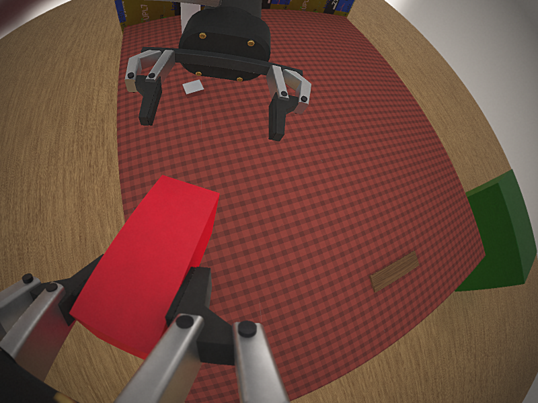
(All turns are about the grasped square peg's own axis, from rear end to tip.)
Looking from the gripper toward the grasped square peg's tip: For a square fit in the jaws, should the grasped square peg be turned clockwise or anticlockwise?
Anticlockwise
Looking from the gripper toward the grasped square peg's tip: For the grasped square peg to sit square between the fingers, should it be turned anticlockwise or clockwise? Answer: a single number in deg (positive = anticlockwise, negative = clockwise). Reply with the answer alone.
13.5
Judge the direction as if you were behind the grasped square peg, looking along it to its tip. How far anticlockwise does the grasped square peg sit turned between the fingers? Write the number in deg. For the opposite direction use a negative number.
-13.5
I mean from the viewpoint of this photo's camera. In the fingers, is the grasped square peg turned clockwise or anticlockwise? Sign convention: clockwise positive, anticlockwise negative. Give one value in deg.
13.5
